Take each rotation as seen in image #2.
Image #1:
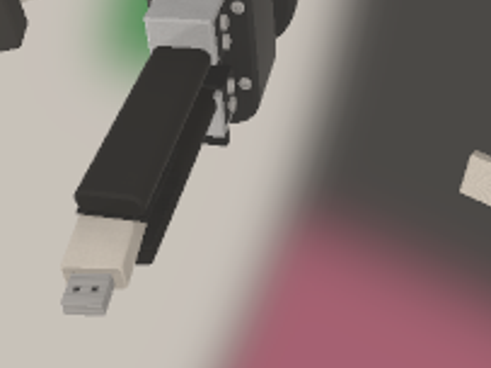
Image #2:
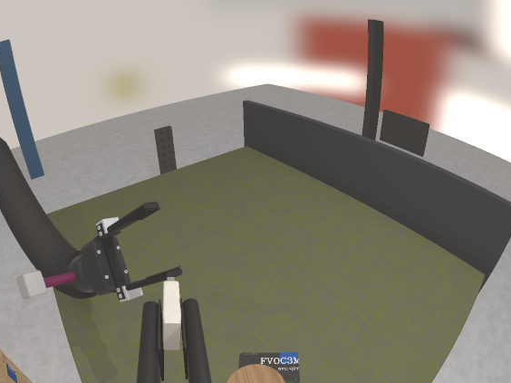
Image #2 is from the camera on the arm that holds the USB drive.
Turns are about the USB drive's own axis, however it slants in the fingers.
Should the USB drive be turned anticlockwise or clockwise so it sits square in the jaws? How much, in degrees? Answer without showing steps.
anticlockwise, 4°
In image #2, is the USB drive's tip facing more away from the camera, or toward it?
away
